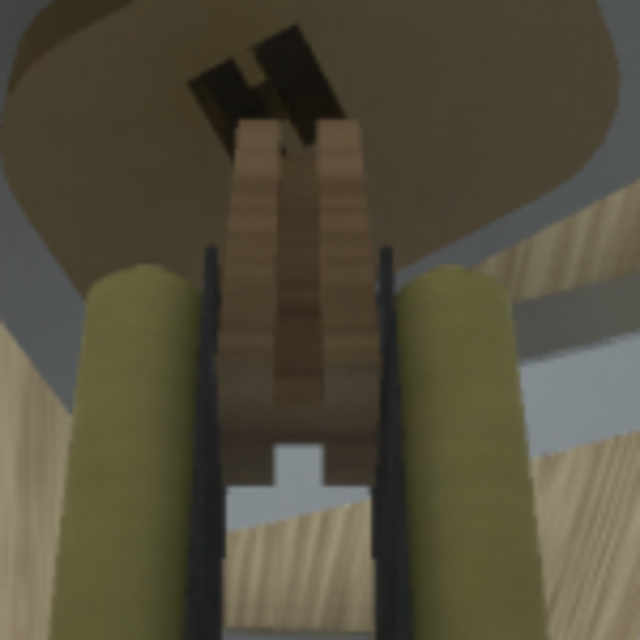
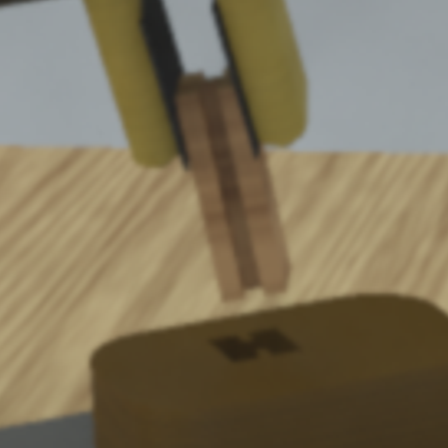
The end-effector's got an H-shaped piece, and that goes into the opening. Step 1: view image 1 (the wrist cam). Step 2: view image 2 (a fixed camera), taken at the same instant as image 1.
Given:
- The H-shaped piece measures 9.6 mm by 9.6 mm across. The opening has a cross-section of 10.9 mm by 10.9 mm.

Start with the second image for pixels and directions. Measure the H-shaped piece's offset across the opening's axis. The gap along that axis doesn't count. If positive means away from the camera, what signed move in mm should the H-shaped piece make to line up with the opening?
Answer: +2.4 mm
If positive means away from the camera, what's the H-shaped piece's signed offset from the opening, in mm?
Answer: -2.4 mm
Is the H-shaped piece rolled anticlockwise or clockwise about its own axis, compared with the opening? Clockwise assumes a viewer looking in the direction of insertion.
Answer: Clockwise
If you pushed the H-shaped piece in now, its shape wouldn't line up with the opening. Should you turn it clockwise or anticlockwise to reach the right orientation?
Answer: Turn it anticlockwise.
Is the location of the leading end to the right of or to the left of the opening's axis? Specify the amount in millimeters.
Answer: 0.8 mm right
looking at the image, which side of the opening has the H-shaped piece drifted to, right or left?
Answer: right
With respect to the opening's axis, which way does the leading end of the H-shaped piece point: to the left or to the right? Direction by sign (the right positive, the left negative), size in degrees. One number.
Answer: +9
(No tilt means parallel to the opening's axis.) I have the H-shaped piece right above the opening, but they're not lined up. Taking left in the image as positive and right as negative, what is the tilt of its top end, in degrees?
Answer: 9°
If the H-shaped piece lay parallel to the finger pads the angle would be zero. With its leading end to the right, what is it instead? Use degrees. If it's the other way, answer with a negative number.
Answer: 0
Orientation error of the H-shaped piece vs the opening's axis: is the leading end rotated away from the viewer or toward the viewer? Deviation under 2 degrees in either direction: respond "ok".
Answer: Away
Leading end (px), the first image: (298,172)
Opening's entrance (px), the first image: (269,103)
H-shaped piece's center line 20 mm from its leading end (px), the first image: (298,311)
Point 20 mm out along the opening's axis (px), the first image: (305,198)
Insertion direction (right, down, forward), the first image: [-0.15, -0.46, 0.88]
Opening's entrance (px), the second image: (254,345)
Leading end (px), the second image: (256,284)
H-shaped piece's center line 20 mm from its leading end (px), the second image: (228,158)
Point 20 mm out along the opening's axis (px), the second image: (248,215)
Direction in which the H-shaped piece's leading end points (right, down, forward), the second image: [0.19, 0.93, 0.30]
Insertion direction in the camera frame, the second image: [0.04, 0.97, 0.24]
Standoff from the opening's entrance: 10.1 mm
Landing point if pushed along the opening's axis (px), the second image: (260,350)
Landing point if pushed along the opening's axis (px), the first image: (281,127)
